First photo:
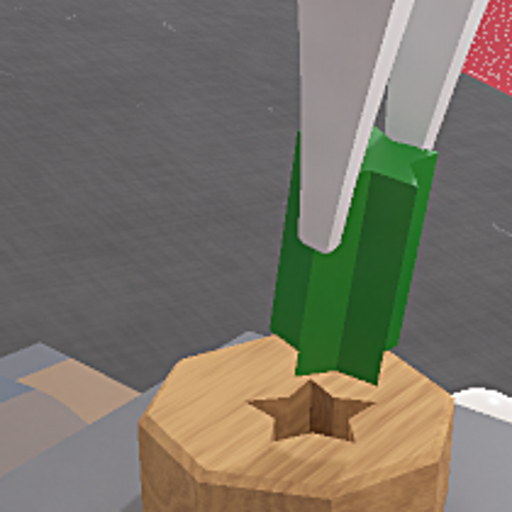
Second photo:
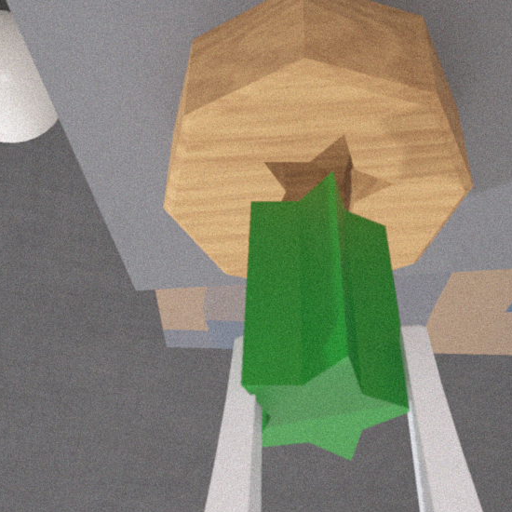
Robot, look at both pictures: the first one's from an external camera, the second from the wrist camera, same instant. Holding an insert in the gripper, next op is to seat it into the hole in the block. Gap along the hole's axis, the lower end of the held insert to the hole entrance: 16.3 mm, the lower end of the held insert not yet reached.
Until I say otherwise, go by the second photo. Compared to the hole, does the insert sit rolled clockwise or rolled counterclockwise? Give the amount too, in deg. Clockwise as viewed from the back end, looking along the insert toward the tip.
0 deg
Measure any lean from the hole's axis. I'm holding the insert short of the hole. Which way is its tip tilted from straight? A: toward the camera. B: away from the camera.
B
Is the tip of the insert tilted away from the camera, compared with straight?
Yes
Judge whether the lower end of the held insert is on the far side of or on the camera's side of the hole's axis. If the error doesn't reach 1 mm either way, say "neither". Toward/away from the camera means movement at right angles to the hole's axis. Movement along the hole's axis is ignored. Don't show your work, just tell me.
Camera's side
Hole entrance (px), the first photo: (311, 412)
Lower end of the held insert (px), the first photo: (334, 349)
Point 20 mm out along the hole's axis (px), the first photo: (313, 333)
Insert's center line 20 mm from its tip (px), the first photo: (348, 271)
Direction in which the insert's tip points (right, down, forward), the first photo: [-0.21, 0.79, 0.57]
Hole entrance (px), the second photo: (323, 188)
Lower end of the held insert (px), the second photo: (313, 231)
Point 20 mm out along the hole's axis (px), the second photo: (326, 256)
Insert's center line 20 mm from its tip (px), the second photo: (316, 297)
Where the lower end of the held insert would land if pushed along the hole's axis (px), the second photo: (311, 176)
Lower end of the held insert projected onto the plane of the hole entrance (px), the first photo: (333, 413)
